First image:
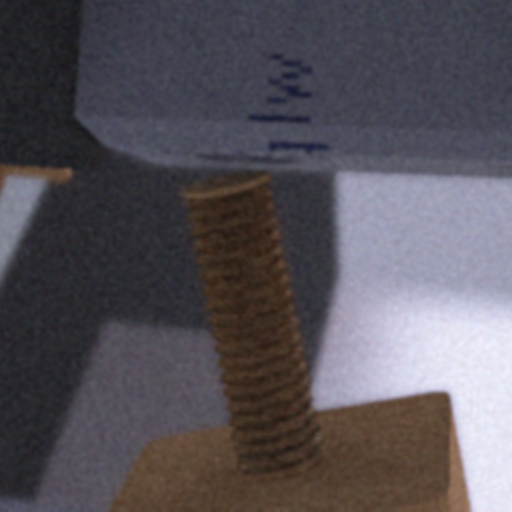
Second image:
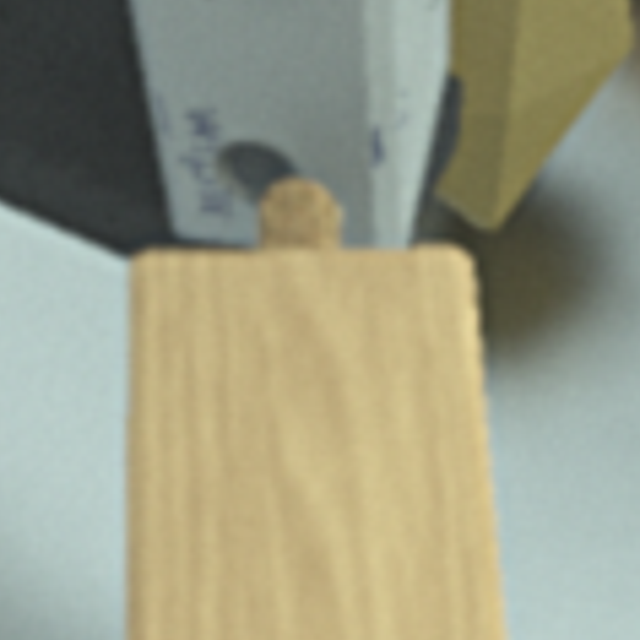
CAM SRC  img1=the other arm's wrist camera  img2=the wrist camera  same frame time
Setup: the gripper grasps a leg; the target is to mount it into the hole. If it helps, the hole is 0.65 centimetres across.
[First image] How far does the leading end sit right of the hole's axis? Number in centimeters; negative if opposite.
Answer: -0.1
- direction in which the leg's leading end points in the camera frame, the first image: [-0.19, -0.98, -0.04]
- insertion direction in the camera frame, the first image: [0.05, -0.98, 0.17]
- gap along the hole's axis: 0.1 cm

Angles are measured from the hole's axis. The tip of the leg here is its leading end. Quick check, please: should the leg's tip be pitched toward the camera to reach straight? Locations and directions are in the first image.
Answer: No

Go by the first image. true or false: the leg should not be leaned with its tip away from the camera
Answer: false
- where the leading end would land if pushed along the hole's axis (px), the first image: (226, 162)
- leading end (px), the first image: (225, 180)
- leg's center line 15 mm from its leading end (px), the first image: (270, 407)

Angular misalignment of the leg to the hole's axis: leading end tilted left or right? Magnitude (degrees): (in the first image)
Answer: left, 14°
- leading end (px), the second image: (297, 213)
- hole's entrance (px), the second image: (257, 174)
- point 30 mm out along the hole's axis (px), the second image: (167, 527)

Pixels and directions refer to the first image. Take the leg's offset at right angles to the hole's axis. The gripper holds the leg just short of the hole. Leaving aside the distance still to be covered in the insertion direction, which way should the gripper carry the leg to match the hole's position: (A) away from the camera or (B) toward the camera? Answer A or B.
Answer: B

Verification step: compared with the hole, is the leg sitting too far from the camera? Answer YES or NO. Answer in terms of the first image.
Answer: YES
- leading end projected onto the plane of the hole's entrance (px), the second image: (301, 200)
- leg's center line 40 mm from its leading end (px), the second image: (316, 621)
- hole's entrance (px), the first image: (248, 159)
